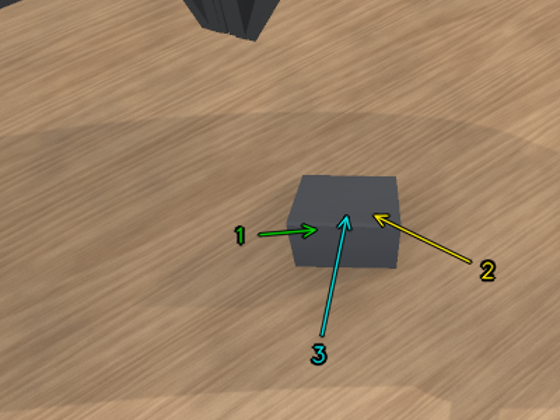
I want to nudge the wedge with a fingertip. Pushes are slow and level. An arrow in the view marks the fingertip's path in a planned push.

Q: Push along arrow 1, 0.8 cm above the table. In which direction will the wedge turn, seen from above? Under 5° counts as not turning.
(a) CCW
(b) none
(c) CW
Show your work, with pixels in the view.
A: The push goes from (259, 234) to (314, 230).
In the view, it goes mostly right.
The center of mass is at (346, 220). Projected to the push's height, it's at (347, 226).
The push's line passes through the center of mass.
Pushing right, through the center of mass, slides it with almost no turn.
Answer: b
